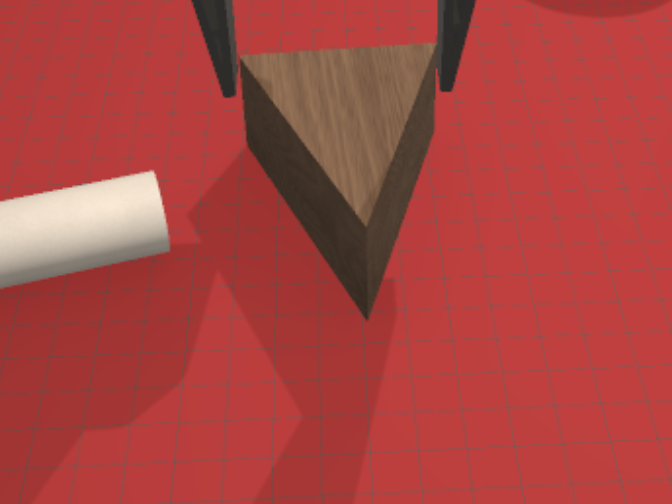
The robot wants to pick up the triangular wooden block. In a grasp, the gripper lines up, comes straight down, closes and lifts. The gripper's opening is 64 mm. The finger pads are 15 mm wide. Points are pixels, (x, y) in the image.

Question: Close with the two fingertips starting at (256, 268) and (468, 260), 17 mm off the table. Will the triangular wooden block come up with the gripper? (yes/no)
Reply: yes
